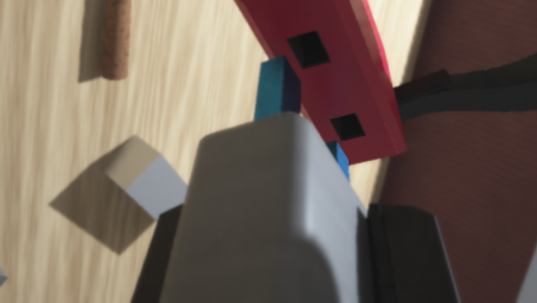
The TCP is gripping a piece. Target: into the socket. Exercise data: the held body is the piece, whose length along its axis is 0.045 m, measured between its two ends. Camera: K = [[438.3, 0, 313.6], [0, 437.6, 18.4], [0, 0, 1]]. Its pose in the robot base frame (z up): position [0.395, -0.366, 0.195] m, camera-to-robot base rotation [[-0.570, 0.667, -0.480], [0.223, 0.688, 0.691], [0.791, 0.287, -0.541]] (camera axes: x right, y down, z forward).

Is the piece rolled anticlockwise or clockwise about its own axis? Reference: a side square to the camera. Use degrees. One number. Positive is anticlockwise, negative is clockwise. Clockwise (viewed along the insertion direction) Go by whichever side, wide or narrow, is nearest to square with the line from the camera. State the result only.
23
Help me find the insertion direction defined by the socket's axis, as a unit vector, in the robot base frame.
[-0.78, 0.10, -0.62]
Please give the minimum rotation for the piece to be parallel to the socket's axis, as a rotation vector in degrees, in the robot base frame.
[-1, 0, 2]
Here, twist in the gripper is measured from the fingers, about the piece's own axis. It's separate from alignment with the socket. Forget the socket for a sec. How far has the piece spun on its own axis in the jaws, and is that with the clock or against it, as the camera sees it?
24 degrees against the clock
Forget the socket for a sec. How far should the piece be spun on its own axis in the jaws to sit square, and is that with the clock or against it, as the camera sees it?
24 degrees with the clock
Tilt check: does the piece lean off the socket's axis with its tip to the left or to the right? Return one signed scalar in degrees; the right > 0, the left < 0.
1
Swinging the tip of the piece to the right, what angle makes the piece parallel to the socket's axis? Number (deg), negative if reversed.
-1
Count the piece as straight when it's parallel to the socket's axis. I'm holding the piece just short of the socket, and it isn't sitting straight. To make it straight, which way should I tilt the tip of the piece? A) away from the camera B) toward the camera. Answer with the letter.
B
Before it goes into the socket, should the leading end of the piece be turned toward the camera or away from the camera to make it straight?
toward
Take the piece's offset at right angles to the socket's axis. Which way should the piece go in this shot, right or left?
It should go right.
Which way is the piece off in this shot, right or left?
It's off to the left.
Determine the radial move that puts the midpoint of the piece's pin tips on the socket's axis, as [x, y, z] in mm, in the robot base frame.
[-2.2, 1.4, 3.0]
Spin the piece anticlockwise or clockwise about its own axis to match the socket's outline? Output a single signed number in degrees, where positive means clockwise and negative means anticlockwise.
3
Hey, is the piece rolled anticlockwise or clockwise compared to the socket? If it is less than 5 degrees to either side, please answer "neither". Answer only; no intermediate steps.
neither
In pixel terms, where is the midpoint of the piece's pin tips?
(308, 113)
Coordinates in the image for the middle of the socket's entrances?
(330, 92)
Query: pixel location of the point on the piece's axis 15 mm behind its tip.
(308, 195)
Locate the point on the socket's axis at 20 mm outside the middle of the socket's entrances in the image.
(338, 197)
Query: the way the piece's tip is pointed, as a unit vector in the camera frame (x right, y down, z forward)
[-0.01, -0.60, 0.80]
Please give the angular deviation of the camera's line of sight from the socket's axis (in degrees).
49
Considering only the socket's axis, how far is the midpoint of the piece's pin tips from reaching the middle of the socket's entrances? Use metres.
0.0052 m
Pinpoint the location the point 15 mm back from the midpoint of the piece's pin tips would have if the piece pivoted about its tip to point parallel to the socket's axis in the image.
(310, 197)
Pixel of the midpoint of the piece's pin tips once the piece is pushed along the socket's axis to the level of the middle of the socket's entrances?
(308, 90)
